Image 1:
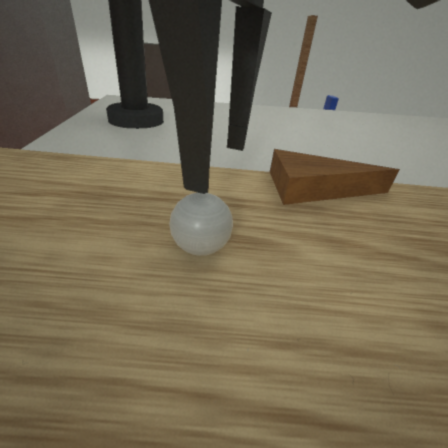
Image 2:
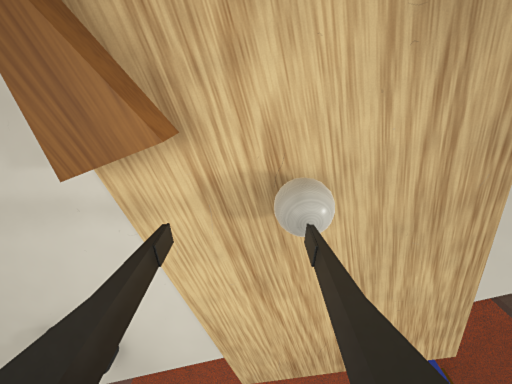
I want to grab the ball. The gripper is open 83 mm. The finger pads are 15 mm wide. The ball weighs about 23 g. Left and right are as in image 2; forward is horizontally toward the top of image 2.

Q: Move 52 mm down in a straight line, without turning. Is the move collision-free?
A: No.
